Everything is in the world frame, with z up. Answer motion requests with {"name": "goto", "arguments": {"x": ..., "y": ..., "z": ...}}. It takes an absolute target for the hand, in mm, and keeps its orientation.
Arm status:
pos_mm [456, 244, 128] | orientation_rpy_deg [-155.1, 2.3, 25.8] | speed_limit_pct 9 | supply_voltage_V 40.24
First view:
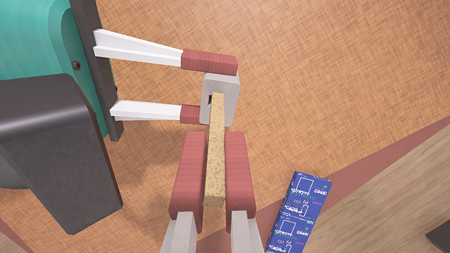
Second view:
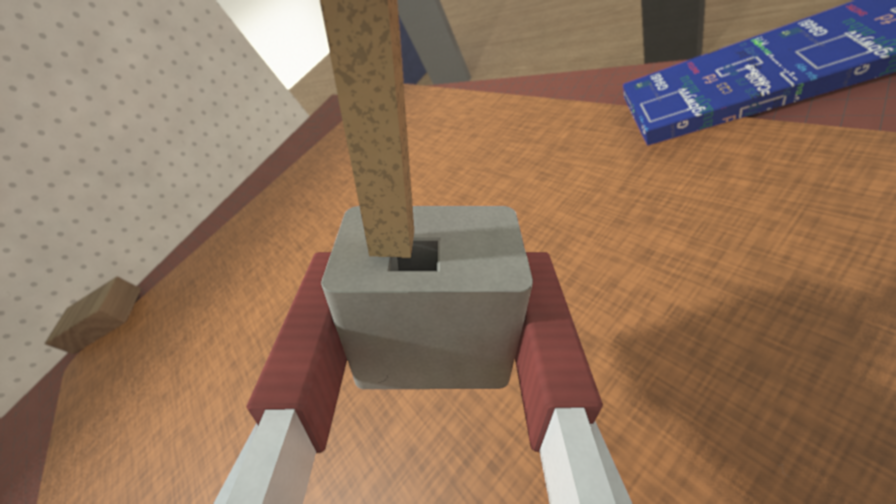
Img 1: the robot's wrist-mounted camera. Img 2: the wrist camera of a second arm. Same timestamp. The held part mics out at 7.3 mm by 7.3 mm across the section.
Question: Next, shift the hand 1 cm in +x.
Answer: {"name": "goto", "arguments": {"x": 466, "y": 244, "z": 128}}
